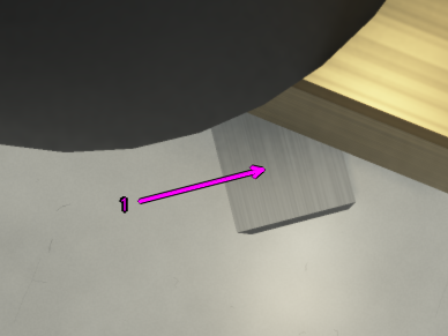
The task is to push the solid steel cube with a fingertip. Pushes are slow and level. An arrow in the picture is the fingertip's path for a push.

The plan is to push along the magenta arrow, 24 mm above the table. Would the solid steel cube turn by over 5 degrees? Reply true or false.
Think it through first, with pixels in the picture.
The push goes from (140, 201) to (262, 169).
In the picture, it goes mostly right.
The center of mass is at (284, 166).
The push's line passes through the center of mass.
Pushing right, through the center of mass, slides it with almost no turn.
Answer: false
